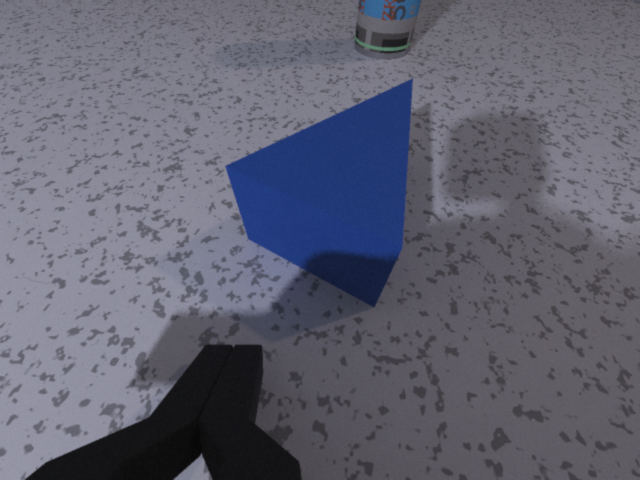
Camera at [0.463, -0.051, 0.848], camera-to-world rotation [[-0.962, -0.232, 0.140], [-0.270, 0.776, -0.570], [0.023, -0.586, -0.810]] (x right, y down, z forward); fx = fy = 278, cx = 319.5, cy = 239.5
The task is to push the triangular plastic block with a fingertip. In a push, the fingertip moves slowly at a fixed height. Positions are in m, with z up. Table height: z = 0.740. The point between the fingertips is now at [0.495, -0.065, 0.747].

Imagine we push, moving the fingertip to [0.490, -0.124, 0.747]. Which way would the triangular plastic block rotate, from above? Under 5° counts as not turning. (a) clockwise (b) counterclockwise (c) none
a
